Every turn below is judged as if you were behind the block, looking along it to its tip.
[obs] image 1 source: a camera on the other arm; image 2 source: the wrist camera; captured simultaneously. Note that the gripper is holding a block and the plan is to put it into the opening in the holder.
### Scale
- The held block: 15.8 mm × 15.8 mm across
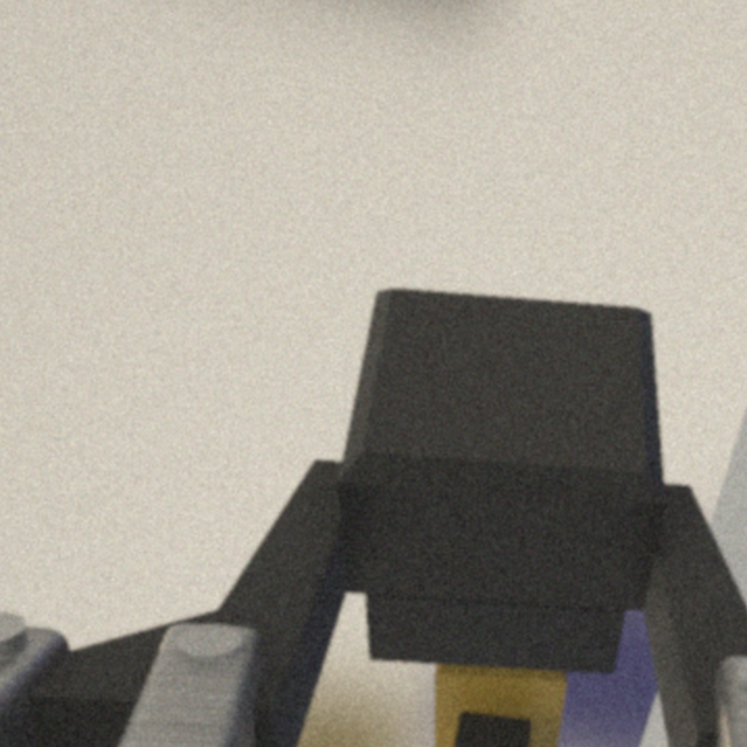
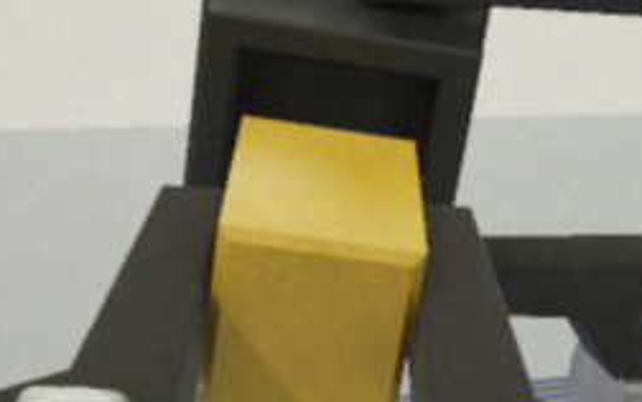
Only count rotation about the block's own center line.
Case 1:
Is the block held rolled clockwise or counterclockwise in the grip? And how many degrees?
Clockwise, 4 deg

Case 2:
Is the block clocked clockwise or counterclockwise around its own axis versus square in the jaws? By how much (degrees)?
Clockwise, 4 deg
